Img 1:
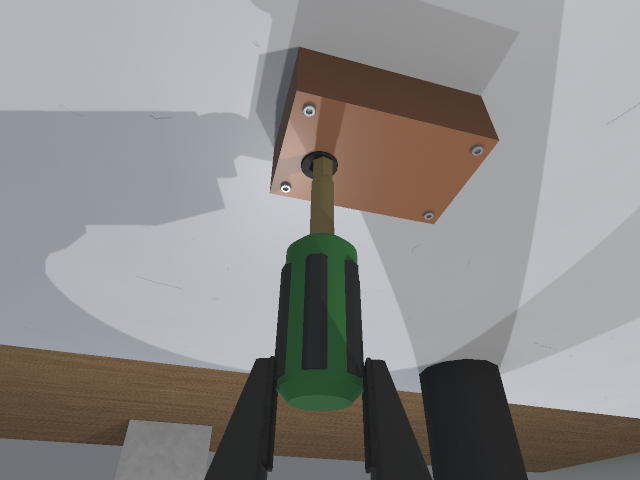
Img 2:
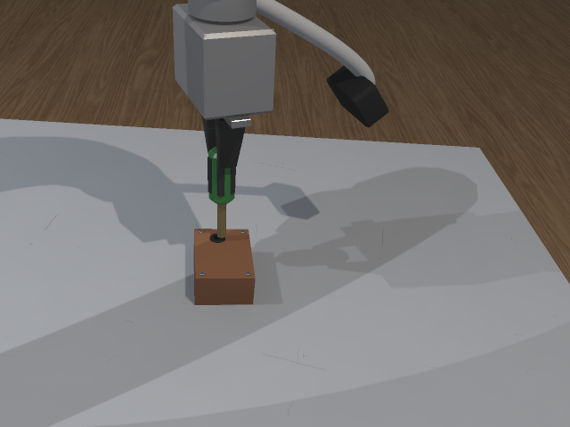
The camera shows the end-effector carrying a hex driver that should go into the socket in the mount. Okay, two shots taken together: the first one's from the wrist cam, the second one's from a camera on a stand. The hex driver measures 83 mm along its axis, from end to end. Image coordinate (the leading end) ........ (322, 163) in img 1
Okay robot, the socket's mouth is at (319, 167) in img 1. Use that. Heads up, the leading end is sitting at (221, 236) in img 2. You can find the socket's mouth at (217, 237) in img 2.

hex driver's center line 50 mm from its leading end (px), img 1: (321, 284)
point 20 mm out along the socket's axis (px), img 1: (319, 207)
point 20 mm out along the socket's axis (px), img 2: (218, 217)
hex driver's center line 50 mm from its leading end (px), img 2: (221, 185)
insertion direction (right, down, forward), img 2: [-0.09, 0.85, 0.52]
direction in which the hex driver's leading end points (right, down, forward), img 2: [-0.05, 0.85, 0.52]
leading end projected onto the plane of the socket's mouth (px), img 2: (221, 237)
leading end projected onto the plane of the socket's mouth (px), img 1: (322, 160)

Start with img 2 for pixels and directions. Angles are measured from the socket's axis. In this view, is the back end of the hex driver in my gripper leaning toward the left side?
Yes

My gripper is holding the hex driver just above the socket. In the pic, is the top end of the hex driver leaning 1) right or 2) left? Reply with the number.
2

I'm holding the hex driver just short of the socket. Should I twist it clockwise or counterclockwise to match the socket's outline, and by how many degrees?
Clockwise, 15 degrees.

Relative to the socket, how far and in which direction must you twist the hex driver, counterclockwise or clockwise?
Twist it 15° clockwise.
